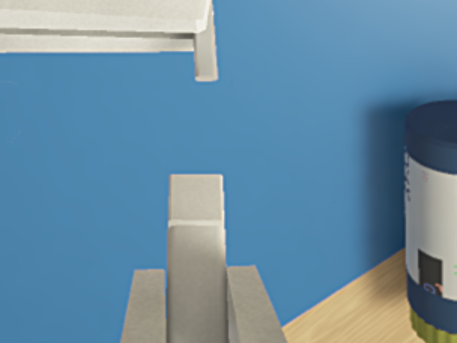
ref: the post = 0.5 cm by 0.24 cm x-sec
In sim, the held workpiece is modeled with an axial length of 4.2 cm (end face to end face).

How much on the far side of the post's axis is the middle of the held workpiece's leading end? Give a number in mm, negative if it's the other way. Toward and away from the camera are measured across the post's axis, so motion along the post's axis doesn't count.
-11.8
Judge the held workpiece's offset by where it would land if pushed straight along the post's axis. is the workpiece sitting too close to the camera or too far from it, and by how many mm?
too close to the camera, 11.8 mm
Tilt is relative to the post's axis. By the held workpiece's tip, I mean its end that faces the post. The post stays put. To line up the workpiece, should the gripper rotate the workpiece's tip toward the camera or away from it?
Rotate the tip 8° toward the camera.
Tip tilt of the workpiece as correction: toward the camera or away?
As correction, the tip should be tilted 8° toward the camera.
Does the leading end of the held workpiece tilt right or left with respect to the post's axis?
right
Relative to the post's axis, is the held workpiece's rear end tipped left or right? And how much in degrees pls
left, 2°
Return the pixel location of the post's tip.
[206, 78]
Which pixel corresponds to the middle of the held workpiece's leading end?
[195, 183]
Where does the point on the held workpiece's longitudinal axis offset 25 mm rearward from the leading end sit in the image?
[197, 317]
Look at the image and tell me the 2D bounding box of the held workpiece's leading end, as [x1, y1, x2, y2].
[168, 173, 222, 194]
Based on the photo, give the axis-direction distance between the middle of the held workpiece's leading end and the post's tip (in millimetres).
28.9 mm
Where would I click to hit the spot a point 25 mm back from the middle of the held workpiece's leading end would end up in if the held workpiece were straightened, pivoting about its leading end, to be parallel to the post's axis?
[202, 325]
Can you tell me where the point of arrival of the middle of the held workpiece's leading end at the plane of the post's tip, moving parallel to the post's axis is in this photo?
[188, 52]
